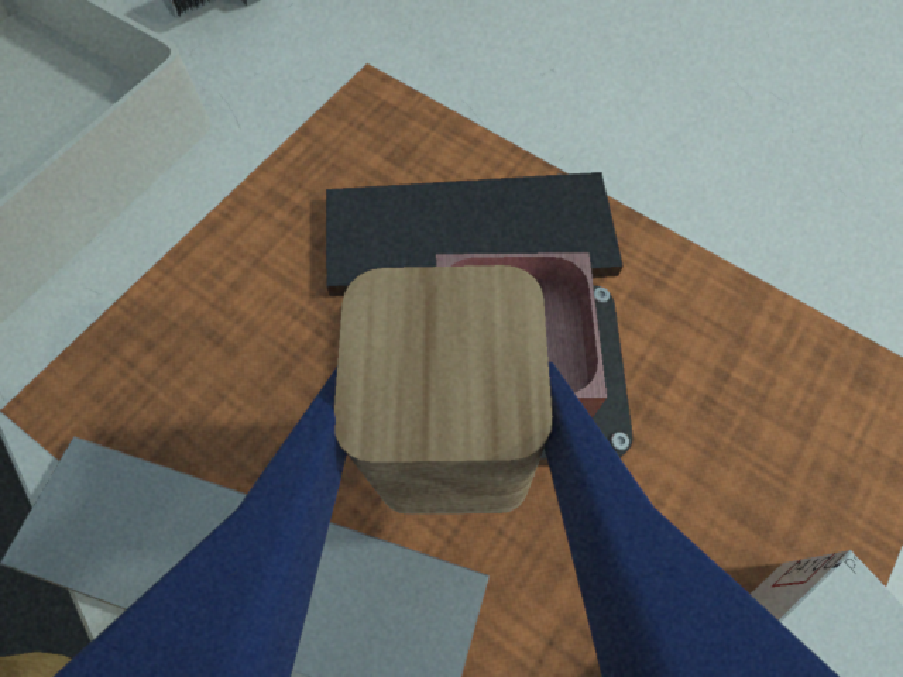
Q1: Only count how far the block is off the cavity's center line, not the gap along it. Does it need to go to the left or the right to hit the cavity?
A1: right
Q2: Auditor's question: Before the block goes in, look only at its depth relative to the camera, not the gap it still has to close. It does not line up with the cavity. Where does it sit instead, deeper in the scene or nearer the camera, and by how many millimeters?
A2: Nearer the camera, 42.5 mm
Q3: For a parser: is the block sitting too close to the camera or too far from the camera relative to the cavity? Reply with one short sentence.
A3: It is too close to the camera.
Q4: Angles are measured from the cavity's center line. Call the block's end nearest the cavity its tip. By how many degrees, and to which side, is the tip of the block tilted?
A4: 2.6° to the right
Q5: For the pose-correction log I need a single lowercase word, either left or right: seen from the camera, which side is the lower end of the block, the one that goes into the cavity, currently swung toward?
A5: right
